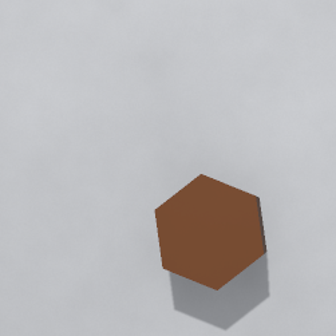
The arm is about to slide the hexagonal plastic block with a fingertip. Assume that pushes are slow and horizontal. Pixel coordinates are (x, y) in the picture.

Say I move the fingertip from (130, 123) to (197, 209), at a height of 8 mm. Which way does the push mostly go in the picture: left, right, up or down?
down

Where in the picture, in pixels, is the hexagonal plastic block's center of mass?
(212, 231)

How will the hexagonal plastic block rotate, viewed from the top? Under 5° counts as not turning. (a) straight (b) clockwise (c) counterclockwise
a
